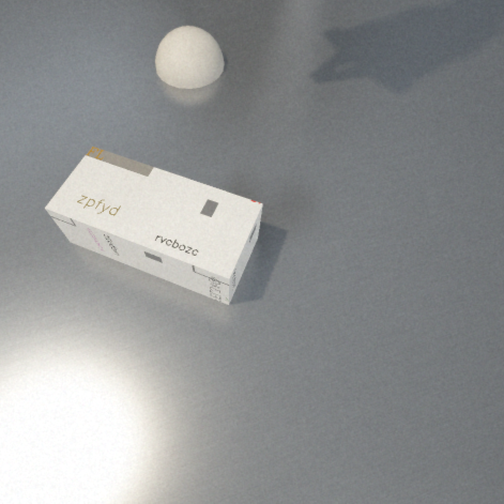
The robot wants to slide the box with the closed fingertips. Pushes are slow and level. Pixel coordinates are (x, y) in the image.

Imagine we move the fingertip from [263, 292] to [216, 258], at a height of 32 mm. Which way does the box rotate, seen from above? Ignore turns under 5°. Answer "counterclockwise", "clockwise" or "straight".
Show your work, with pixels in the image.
In the image, it goes mostly left.
The center of mass is at [159, 224]. Projected to the push's height, it's at [157, 217].
The push's line passes through the center of mass.
Pushing left, through the center of mass, slides it with almost no turn.
Answer: straight
